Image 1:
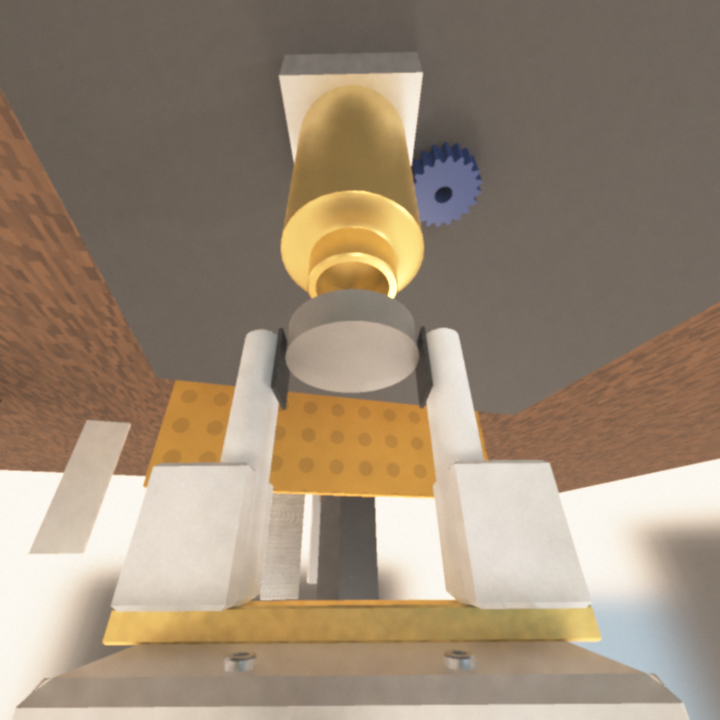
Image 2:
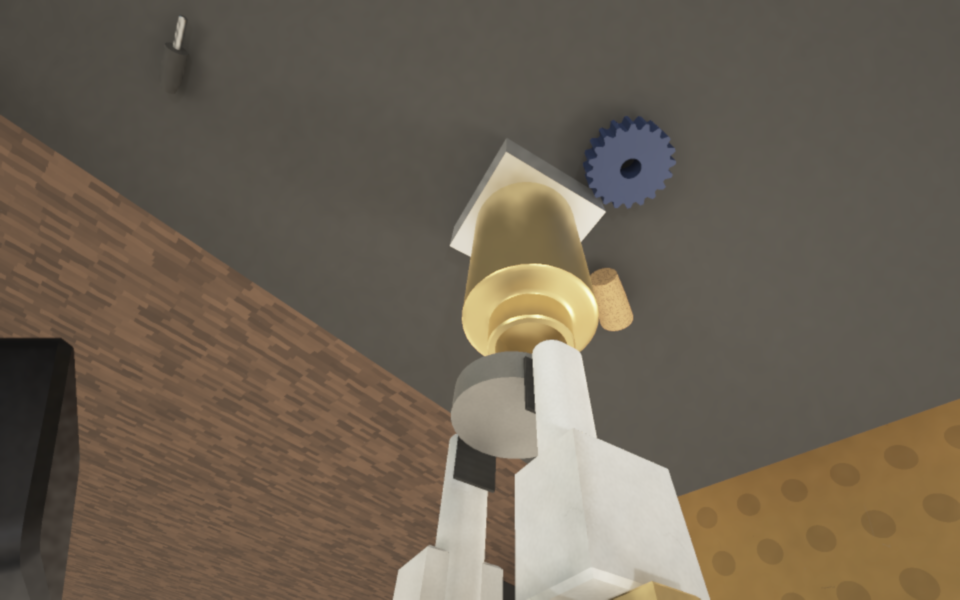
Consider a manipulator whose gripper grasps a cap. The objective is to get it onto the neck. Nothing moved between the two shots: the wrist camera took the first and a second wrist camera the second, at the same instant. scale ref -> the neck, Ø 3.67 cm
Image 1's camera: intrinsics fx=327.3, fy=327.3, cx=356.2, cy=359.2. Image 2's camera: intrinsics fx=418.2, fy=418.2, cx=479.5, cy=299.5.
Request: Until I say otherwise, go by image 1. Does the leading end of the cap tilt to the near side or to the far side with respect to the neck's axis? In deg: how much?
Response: Far side, 1°
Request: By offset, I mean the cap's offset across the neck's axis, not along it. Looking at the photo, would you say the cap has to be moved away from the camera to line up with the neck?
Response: Yes
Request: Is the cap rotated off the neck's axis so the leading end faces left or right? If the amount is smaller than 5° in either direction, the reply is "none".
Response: none
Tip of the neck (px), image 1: (352, 290)
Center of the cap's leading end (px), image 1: (352, 333)
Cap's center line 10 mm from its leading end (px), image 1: (352, 358)
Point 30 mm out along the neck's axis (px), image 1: (352, 352)
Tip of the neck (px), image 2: (531, 350)
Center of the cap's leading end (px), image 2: (513, 394)
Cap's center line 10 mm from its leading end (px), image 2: (513, 417)
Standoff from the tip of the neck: 27.7 mm
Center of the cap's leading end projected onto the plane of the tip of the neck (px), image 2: (513, 341)
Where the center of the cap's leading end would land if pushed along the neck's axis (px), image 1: (352, 274)
